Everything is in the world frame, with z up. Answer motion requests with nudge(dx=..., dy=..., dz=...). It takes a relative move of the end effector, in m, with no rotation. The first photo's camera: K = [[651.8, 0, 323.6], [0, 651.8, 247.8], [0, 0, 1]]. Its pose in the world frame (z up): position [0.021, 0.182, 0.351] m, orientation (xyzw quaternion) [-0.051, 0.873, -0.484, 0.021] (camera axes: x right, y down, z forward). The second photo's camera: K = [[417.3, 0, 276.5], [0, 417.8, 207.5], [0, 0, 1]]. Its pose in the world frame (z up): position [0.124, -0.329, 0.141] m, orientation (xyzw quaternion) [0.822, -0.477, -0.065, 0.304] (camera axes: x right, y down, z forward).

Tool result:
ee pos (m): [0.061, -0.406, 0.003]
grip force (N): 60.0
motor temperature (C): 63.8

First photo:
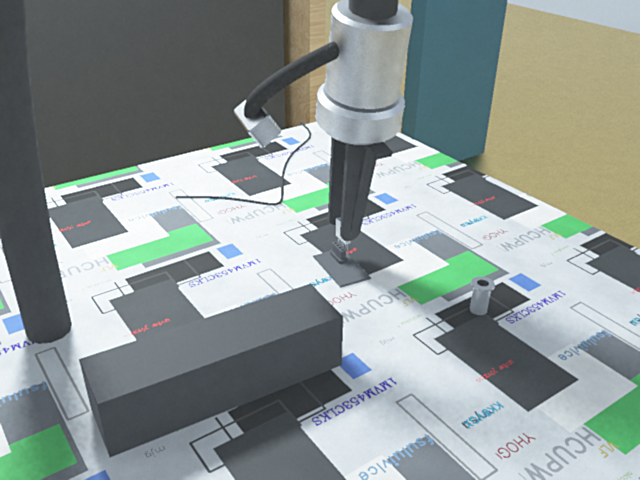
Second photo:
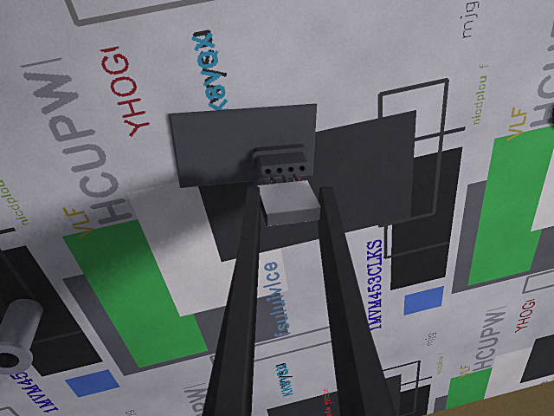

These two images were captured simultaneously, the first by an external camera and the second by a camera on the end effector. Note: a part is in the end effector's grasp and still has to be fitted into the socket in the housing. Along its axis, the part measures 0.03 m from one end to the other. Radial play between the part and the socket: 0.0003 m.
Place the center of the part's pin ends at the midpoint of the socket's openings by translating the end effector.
nudge(dx=0.004, dy=-0.001, dz=0.000)
